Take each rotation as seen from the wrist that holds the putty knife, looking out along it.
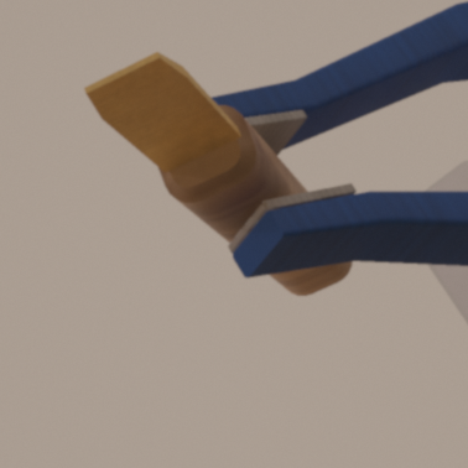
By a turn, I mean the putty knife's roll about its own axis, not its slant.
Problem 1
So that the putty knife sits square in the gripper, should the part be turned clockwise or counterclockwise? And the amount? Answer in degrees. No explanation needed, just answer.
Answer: Clockwise, 10 degrees
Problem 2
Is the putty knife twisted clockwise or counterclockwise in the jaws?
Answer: Counterclockwise
